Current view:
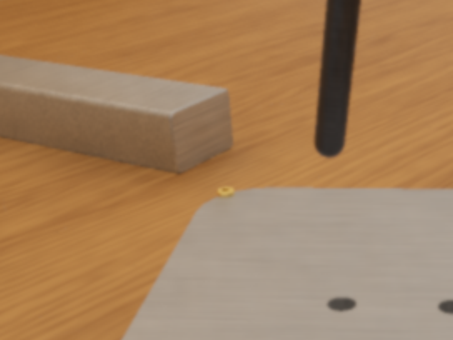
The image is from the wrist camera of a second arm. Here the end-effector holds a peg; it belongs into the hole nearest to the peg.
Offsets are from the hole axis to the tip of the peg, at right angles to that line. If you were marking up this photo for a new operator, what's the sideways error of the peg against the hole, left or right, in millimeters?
Left, 1.9 mm

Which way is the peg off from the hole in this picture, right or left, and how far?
Left, 1.9 mm

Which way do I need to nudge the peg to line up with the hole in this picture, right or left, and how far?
Right, 1.9 mm

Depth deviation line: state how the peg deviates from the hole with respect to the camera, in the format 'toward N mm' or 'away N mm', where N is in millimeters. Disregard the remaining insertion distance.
toward 1.4 mm

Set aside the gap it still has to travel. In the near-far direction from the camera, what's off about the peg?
It's too near the camera.

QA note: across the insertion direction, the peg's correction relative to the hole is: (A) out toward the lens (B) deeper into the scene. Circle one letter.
B

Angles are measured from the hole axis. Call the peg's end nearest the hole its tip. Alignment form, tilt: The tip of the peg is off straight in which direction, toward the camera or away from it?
The tip is off straight by 11° away from the camera.

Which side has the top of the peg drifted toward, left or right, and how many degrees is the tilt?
Right, 7°
